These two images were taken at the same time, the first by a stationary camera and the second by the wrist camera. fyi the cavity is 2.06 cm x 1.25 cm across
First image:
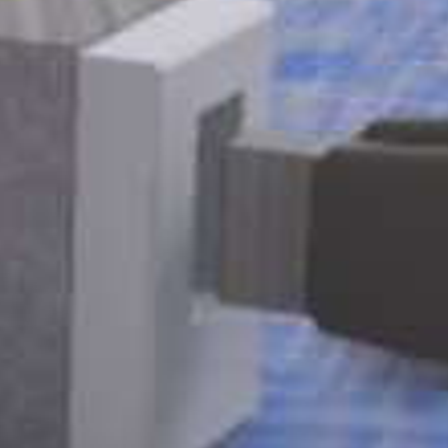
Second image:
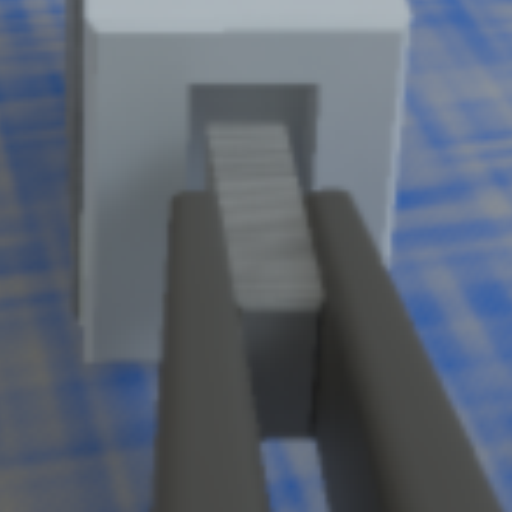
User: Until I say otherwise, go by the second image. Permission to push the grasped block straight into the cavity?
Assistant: Yes. It's lined up and straight, so slide it straight in.
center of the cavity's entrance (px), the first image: (217, 207)
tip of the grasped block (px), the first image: (229, 215)
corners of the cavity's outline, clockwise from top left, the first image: (197, 114), (244, 87), (236, 295), (190, 328)
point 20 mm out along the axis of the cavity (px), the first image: (417, 232)
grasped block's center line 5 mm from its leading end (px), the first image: (279, 221)
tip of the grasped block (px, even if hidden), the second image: (241, 185)
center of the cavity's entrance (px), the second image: (250, 171)
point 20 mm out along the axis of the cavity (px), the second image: (278, 323)
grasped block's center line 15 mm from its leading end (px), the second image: (262, 298)
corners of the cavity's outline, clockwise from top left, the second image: (189, 84), (320, 82), (308, 254), (183, 255)
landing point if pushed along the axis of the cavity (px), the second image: (239, 174)
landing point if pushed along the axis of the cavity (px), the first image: (213, 213)
